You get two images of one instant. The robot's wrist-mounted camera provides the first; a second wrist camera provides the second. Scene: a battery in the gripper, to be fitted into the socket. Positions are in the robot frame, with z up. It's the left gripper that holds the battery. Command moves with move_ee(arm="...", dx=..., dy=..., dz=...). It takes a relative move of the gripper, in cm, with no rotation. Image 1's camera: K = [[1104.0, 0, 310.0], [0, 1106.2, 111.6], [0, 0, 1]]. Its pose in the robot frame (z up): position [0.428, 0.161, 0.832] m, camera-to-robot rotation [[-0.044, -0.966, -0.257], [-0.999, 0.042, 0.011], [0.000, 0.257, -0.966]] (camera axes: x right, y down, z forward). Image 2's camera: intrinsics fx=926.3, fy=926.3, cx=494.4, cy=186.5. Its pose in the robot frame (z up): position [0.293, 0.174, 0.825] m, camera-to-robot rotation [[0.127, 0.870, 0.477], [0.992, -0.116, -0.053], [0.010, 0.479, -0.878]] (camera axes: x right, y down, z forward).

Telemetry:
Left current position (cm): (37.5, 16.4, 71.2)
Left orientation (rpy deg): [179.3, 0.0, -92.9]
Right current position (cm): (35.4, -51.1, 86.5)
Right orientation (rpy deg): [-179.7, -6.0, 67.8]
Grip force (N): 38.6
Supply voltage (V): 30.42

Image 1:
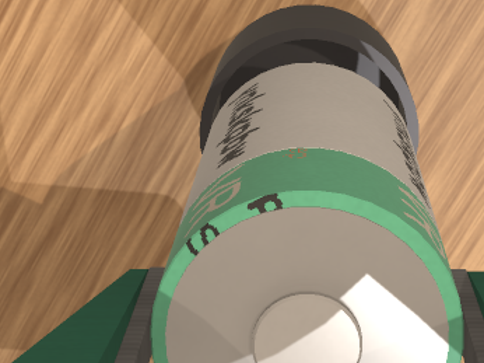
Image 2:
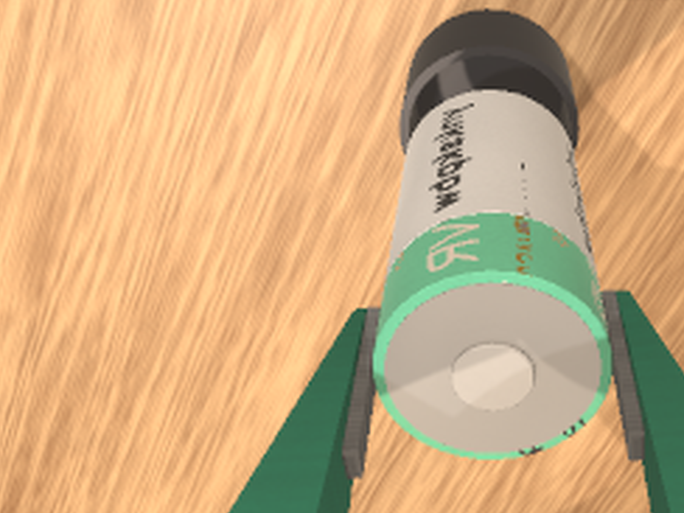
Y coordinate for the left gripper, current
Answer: 16.4

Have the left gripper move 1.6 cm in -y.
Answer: move_ee(arm="left", dx=0.0, dy=-1.6, dz=0.0)

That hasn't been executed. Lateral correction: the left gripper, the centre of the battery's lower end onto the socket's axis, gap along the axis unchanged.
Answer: move_ee(arm="left", dx=0.0, dy=0.0, dz=0.0)
